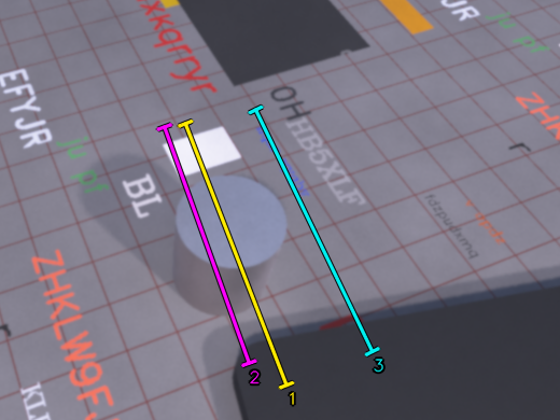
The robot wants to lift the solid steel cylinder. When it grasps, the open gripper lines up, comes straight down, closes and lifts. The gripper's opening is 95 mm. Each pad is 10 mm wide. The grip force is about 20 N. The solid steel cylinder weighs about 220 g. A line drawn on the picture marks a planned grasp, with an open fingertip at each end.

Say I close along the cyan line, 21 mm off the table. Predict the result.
The fingers miss it, and close on air.
